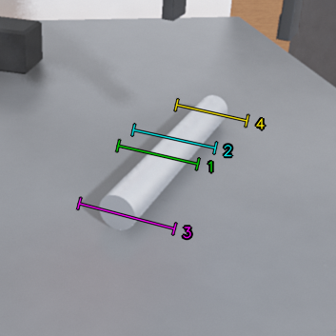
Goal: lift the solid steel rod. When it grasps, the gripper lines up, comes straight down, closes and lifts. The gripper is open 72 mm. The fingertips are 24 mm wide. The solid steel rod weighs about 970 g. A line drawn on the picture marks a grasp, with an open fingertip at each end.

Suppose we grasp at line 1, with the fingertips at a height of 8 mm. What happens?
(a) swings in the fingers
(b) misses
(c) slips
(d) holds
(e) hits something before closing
d
